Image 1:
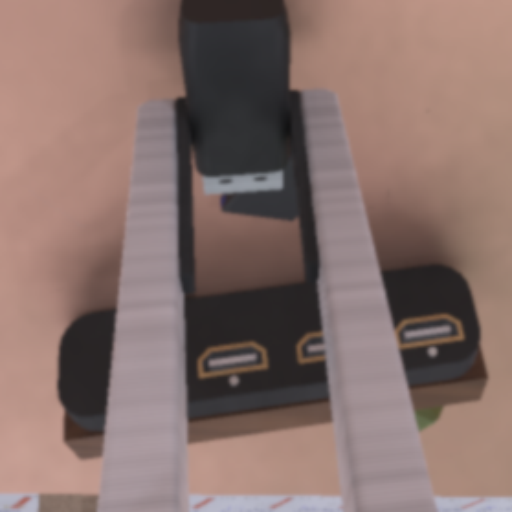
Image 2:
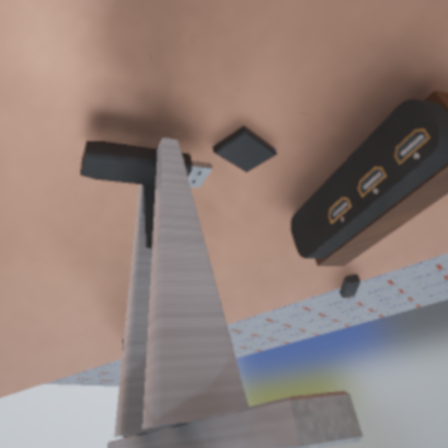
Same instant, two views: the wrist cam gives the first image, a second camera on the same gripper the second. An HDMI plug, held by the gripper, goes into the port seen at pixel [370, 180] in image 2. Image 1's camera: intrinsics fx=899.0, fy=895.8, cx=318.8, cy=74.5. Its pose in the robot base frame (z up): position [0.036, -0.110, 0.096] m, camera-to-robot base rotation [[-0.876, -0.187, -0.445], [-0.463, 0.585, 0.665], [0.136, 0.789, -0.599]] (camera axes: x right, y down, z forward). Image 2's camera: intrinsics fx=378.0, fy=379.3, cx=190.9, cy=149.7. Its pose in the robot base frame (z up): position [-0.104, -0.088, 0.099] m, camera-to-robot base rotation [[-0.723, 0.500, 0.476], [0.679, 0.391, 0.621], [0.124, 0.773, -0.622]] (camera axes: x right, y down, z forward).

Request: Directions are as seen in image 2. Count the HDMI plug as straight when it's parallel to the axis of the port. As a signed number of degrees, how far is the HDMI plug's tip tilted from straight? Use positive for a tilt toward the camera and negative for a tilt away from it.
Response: -3°
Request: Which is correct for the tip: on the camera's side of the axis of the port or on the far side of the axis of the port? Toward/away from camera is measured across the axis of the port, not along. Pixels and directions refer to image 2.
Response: far side
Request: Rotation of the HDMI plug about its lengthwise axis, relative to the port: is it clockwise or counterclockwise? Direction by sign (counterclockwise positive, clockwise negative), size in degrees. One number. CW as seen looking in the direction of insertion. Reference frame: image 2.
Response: -1
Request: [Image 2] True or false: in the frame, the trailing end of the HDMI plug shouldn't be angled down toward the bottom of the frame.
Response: False
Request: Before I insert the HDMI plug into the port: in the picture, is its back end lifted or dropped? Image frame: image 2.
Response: Lifted
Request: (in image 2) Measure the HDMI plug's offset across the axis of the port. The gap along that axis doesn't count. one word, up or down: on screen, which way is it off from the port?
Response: down
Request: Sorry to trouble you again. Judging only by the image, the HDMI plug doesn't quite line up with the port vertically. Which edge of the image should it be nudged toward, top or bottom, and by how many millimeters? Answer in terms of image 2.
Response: Top, 3.1 mm
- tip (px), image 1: [242, 181]
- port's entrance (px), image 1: [330, 344]
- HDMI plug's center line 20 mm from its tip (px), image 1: [239, 119]
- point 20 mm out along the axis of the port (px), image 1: [329, 312]
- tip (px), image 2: [205, 174]
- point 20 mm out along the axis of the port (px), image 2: [331, 177]
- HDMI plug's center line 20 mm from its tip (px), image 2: [158, 168]
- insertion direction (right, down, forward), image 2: [0.95, 0.09, 0.31]
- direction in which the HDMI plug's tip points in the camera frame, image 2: [0.93, 0.14, 0.35]
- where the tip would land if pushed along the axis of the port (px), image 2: [345, 185]
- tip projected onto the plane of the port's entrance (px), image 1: [270, 325]
